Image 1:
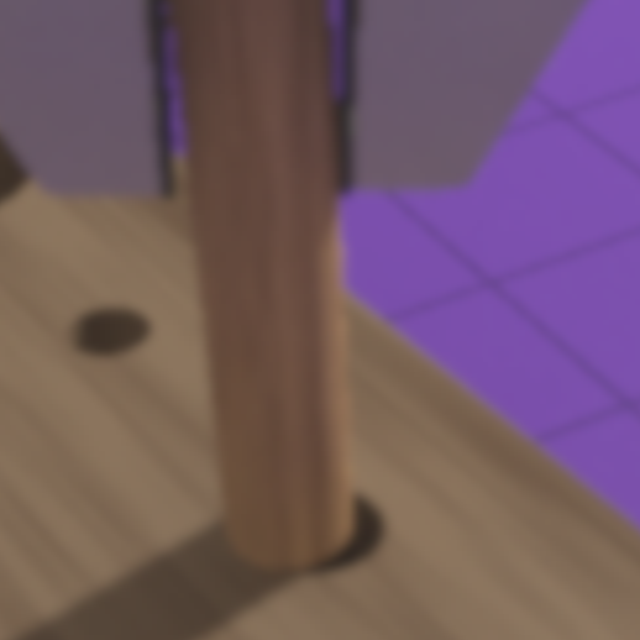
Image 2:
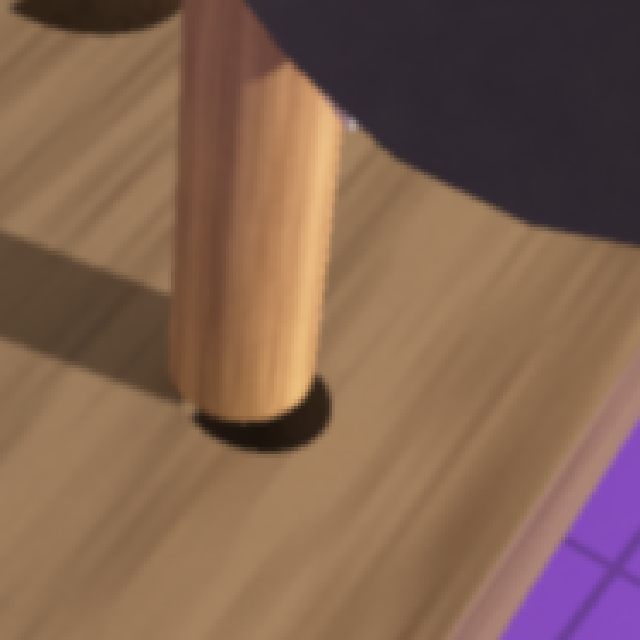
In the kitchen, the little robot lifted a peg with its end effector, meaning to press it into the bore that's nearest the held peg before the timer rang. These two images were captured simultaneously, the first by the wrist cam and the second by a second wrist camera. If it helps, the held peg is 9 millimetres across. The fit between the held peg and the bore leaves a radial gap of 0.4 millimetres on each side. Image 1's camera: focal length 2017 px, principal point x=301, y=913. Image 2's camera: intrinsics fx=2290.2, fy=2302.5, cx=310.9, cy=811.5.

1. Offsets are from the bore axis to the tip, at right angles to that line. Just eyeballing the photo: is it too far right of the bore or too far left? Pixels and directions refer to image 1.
It's too far left.
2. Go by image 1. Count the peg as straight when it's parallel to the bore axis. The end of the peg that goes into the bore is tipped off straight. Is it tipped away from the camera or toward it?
away
